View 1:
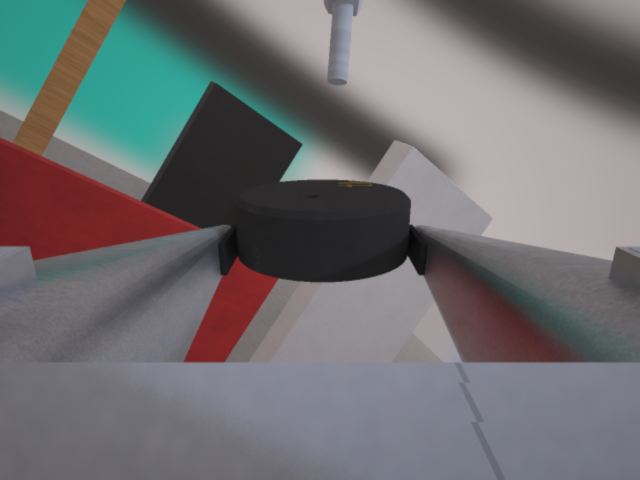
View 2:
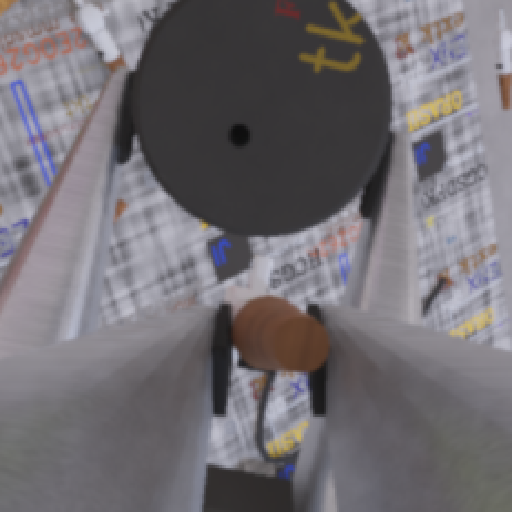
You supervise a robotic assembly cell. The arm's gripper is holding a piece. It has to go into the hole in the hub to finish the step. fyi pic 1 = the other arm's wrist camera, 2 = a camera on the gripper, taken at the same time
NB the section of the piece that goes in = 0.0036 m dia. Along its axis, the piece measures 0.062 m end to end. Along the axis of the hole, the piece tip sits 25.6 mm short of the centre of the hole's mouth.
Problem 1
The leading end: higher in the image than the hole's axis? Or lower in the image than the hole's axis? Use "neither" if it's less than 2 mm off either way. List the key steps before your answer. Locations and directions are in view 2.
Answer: Leading end at (235, 320), hole at (239, 135)
Gap along the axis ≈ 25.6 mm
Pushed straight in, it lands at (240, 280)
Its miss has a component of 144.4 px toward the bottom of the picture
Scale that way ≈ 5.46 px/mm
Offset = 144.4 / 5.46 = 26.4 mm
Answer: lower
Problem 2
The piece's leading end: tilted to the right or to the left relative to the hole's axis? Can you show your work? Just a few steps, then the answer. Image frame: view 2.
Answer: Leading end at (235, 320)
50 mm back along its center line: (282, 337)
If it were straight, that would be at (219, 455)
The difference has a component of 63.8 px to the right
At about 9.3 px/mm, that's 63.8 / 9.3 = 6.9 mm
Its tail end leans asin(6.9 / 50) = 8° that way, so its leading end points to the left
Answer: left
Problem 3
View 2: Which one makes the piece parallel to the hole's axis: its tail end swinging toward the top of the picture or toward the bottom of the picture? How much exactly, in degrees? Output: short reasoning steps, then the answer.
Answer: Leading end at (235, 320)
50 mm back along its center line: (282, 337)
If it were straight, that would be at (219, 455)
The difference has a component of 109.8 px toward the top of the picture
At about 8.64 px/mm, that's 109.8 / 8.64 = 12.7 mm
Its tail end leans asin(12.7 / 50) = 15° that way, so its leading end points toward the bottom of the picture
Answer: down, 15°
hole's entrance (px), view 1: (310, 196)
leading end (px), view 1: (337, 81)
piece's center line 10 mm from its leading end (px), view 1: (341, 24)
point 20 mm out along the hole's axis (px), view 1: (310, 114)
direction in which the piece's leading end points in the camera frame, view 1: [-0.08, 1.00, 0.03]
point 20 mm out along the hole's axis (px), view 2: (235, 148)
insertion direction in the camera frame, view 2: [-0.01, -0.33, 0.94]
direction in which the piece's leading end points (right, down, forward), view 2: [-0.14, -0.08, 0.99]
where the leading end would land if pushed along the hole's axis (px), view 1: (335, 222)
